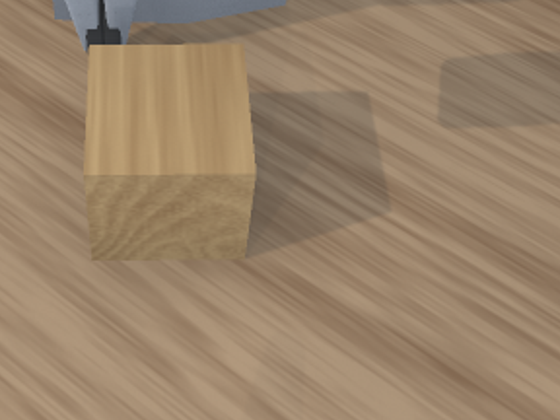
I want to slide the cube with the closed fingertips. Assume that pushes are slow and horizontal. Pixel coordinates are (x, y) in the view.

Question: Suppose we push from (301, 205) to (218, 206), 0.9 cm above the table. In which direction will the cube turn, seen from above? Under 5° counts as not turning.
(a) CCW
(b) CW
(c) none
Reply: b
